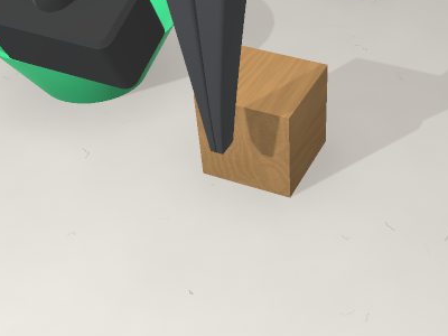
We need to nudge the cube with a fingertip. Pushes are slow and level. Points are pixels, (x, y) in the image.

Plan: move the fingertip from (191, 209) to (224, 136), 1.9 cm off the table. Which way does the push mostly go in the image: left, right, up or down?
up

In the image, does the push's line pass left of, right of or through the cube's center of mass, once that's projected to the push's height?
Left of it

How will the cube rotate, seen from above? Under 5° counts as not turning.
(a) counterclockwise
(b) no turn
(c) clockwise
c
